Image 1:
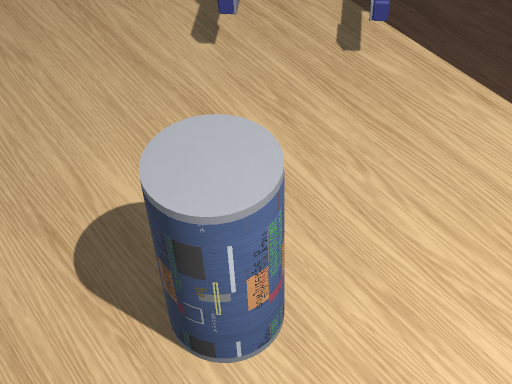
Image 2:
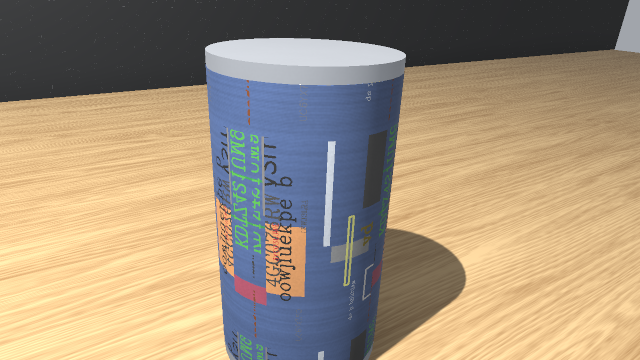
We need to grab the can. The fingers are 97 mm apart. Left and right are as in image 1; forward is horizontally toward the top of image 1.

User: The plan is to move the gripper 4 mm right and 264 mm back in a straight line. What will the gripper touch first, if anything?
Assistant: The can
